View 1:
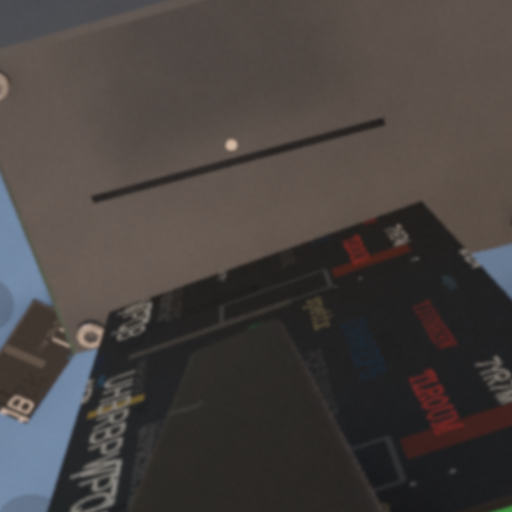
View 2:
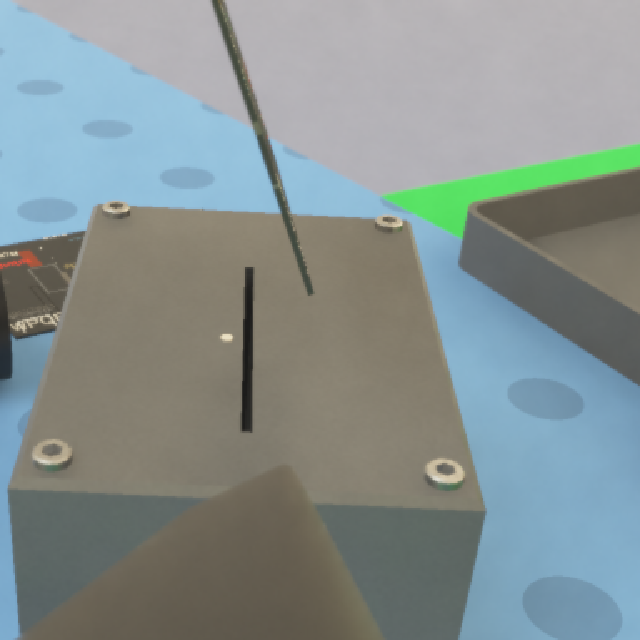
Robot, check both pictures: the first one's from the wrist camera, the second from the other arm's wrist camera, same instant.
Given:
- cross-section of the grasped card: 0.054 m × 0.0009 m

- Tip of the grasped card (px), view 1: x=263, y=259
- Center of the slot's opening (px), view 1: x=236, y=161
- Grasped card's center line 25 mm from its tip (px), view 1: x=272, y=309
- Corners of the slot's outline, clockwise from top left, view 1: x=94, y=195, x=380, y=118, x=382, y=126, x=96, y=202
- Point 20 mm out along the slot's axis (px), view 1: x=251, y=223
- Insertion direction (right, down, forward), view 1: [-0.01, -0.39, 0.92]
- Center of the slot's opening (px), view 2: x=248, y=339
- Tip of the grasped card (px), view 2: x=289, y=218
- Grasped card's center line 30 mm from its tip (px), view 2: x=231, y=38
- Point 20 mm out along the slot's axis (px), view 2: x=254, y=233
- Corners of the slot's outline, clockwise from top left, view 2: x=245, y=268, x=254, y=268, x=252, y=430, x=240, y=429
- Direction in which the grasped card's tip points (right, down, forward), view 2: [0.31, 0.79, 0.53]
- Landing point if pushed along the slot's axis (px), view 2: x=280, y=340
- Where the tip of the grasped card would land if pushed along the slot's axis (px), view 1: x=244, y=185

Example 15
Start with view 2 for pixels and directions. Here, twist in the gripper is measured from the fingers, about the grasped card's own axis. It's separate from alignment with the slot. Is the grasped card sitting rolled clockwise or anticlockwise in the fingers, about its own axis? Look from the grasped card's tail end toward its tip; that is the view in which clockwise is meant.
Clockwise

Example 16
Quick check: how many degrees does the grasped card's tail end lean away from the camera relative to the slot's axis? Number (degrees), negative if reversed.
-1

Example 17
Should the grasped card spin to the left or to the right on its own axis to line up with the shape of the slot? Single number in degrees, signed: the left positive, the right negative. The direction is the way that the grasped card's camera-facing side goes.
5

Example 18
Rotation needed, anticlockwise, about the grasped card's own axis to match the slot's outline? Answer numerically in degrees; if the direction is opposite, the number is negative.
-5

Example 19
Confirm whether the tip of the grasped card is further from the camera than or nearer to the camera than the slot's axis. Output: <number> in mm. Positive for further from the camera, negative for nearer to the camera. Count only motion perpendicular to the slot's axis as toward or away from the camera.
0.4

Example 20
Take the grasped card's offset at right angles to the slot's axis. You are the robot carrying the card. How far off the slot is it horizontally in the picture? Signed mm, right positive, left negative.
+5.5 mm

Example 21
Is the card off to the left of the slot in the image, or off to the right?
It's off to the right.

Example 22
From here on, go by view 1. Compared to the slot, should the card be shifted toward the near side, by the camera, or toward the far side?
Toward the near side, 5.5 mm.

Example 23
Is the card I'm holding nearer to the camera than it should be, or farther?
It's farther than it should be.

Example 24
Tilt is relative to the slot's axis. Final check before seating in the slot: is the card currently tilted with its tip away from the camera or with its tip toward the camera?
It is tilted with its tip 21° away from the camera.

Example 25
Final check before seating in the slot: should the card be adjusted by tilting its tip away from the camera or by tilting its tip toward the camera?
It should be adjusted by tilting its tip 21° toward the camera.
